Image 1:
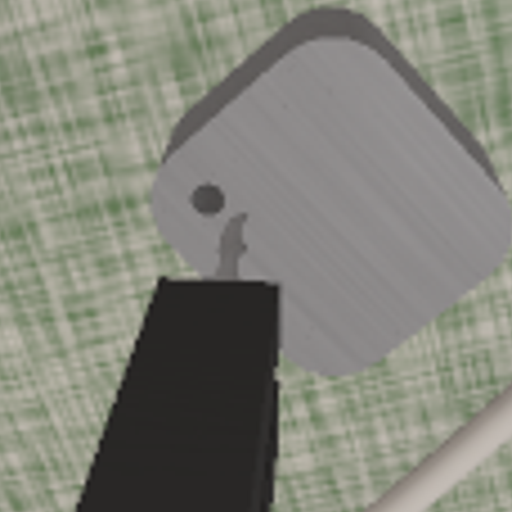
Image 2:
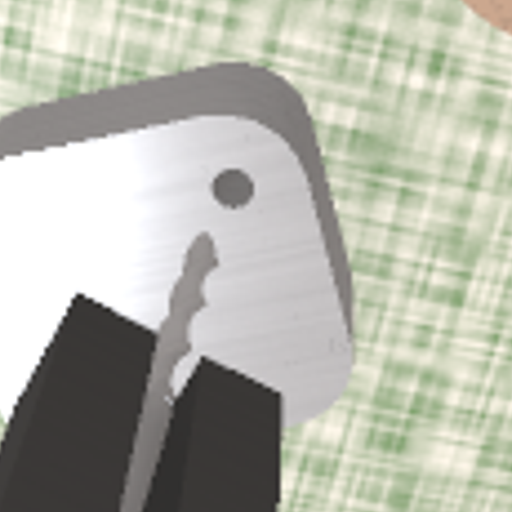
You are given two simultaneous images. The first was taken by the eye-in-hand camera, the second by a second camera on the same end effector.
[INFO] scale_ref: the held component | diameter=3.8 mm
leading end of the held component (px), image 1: x=236, y=222
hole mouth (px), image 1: x=208, y=200
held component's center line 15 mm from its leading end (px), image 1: x=229, y=275
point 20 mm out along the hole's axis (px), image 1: x=194, y=261
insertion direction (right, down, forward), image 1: [-0.04, -0.30, 0.95]
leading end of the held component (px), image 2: x=207, y=247
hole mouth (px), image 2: x=232, y=188
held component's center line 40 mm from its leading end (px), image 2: x=139, y=440
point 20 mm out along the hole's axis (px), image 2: x=216, y=266
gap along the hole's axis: 7.2 mm
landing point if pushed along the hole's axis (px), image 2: x=213, y=220
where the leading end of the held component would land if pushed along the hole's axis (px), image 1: x=240, y=201
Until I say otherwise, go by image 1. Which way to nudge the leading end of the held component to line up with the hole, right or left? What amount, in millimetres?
left, 4.5 mm
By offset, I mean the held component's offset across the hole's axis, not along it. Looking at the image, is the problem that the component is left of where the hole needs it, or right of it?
It's right of it.
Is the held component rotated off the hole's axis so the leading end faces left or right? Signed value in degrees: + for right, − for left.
-1
